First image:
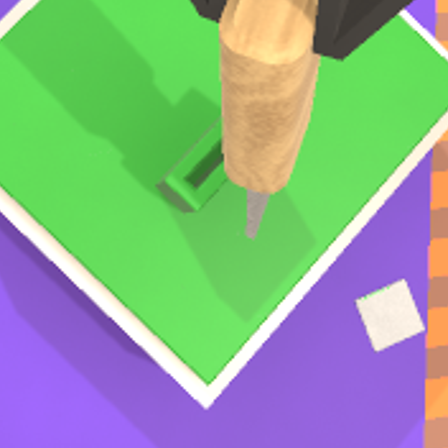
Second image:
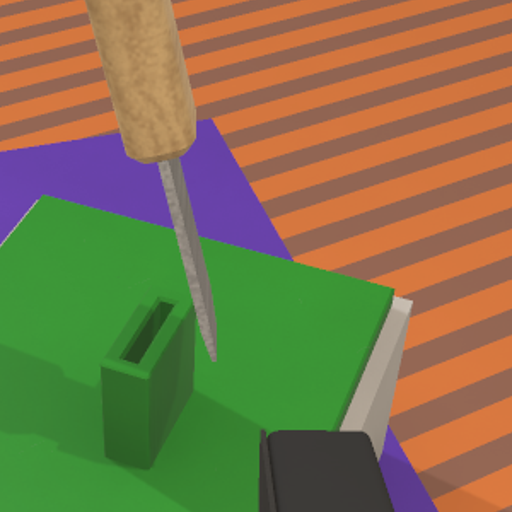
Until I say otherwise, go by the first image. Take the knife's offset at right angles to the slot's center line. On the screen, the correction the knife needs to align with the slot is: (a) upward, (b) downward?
(a) upward

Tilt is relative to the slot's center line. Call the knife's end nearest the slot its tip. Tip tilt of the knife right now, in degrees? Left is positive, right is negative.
-9°

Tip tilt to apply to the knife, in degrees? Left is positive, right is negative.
+9°

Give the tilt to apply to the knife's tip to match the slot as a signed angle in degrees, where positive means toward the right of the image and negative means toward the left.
-9°

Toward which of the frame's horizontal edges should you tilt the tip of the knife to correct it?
Toward the top edge

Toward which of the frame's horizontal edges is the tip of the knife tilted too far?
Toward the bottom edge

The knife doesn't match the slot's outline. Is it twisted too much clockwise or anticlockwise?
anticlockwise

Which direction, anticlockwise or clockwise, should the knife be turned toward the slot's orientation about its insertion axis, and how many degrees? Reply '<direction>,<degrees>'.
clockwise,22

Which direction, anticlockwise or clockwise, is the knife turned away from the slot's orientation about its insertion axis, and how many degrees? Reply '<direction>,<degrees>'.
anticlockwise,22

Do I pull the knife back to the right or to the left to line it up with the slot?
left
